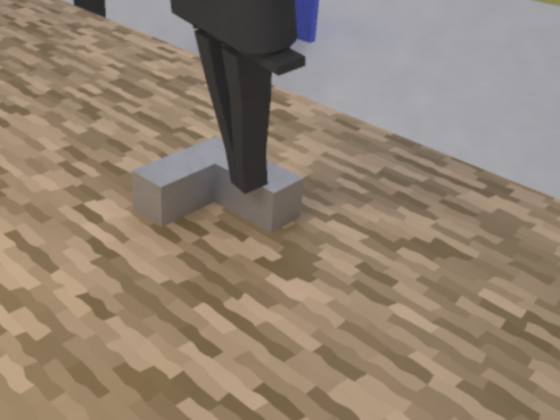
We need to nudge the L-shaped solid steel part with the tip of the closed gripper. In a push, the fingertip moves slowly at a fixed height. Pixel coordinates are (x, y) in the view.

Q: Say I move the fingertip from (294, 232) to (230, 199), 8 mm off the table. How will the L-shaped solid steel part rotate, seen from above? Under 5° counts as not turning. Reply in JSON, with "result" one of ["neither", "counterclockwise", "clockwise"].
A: {"result": "neither"}

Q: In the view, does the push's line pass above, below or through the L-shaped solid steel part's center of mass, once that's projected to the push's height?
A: Through it
